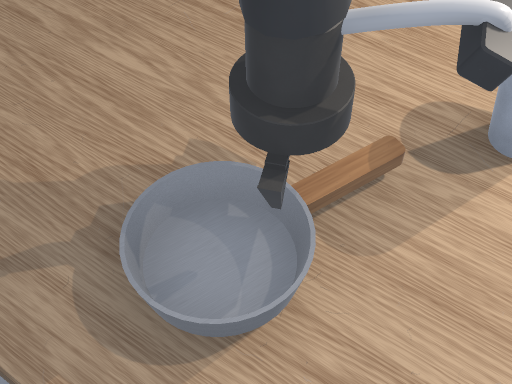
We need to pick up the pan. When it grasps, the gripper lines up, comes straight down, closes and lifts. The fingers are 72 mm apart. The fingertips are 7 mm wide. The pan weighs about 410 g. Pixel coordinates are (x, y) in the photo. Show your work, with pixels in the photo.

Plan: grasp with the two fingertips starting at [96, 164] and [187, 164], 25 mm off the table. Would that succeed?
Way in: clear.
Between the pads: nothing. They close 8 mm to the side of it.
Answer: No.
